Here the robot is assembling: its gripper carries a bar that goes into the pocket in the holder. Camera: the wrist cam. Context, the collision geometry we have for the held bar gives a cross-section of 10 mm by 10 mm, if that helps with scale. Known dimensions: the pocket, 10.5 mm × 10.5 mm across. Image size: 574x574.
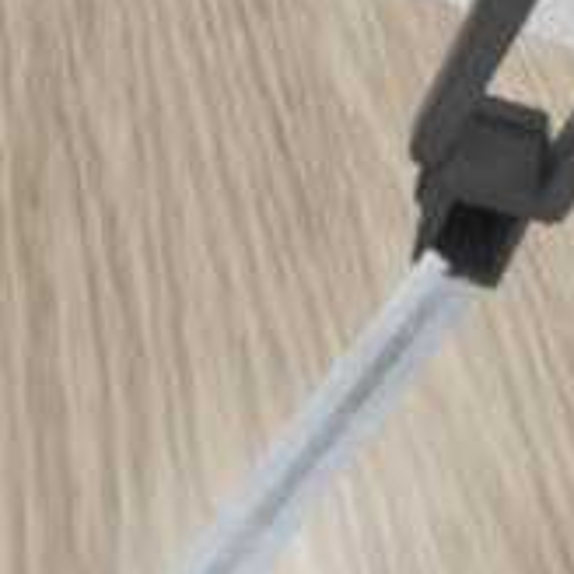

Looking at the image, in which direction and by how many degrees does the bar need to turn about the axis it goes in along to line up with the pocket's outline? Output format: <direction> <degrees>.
counterclockwise 15

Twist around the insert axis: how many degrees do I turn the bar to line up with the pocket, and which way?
15°, counterclockwise

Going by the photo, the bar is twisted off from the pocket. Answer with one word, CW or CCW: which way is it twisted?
CW

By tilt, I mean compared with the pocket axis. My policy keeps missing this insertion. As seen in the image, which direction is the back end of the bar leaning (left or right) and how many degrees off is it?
Left, 20 degrees

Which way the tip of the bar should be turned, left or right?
It should be turned to the left.

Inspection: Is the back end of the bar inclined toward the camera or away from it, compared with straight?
The back end is inclined 5° away from the camera.

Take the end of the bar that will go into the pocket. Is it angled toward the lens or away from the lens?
Toward the lens

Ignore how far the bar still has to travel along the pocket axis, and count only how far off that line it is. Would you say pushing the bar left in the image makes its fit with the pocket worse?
Yes

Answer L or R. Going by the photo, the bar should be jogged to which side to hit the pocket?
R
